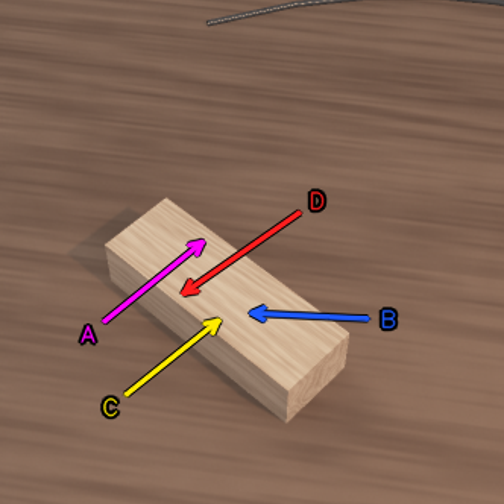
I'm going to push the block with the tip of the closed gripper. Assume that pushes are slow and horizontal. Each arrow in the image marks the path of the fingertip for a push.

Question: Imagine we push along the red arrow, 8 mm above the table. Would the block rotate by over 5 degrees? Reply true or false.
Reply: true
